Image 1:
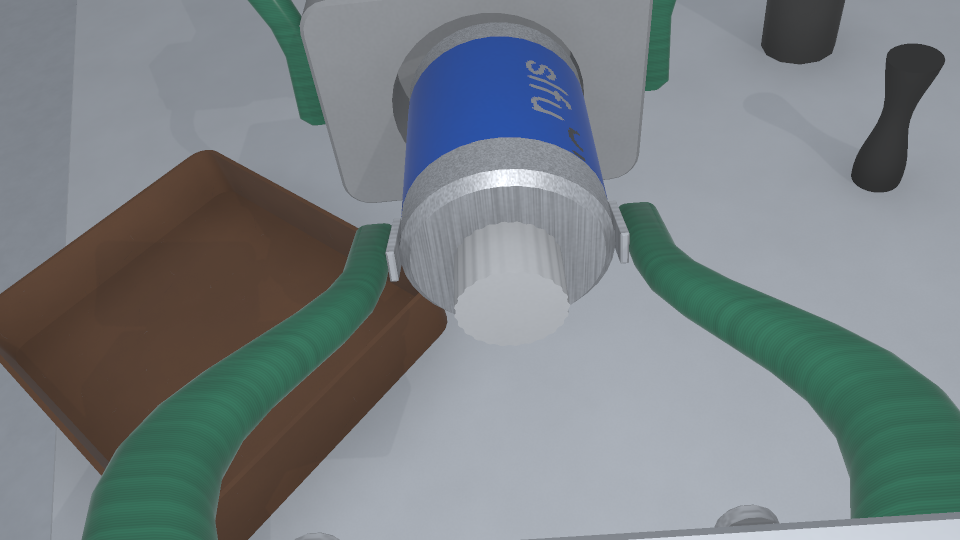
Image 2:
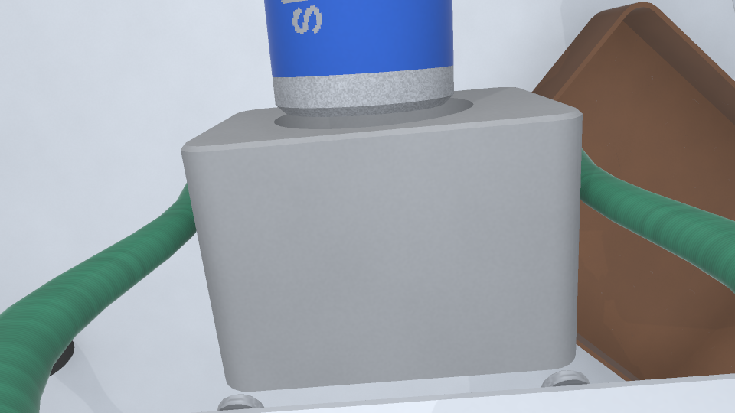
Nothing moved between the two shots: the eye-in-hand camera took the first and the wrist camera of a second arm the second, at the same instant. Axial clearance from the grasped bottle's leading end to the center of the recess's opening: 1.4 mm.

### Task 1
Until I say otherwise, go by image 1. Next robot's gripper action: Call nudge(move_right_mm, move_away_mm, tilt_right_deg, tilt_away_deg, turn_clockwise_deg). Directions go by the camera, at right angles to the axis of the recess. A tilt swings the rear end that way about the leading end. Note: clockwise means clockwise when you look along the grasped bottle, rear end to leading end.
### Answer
nudge(-1.8, 2.6, 2, -2, 0)

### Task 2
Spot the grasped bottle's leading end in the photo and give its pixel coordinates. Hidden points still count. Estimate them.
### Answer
[495, 97]

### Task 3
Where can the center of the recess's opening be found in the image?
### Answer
[488, 105]

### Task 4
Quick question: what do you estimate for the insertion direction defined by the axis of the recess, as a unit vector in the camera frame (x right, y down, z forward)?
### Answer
[-0.05, -0.70, 0.71]

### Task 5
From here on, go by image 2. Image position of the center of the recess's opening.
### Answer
[372, 110]

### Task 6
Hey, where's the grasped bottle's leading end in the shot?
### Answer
[365, 106]

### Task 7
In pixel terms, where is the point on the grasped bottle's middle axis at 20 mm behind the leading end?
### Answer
[359, 14]

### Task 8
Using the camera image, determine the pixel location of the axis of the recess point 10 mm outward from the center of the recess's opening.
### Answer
[369, 67]

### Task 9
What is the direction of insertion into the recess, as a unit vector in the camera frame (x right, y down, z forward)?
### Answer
[0.09, 0.95, 0.30]

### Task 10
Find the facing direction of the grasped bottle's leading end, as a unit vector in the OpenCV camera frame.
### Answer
[0.06, 0.96, 0.27]

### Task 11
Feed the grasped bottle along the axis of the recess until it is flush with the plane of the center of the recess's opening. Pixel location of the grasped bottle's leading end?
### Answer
[365, 113]

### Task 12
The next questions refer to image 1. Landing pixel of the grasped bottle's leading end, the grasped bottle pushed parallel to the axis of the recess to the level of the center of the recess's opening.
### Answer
[494, 94]

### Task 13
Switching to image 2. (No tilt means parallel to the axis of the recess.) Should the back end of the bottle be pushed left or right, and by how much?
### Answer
Left, 2°

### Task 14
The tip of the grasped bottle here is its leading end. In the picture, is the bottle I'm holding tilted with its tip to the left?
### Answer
Yes
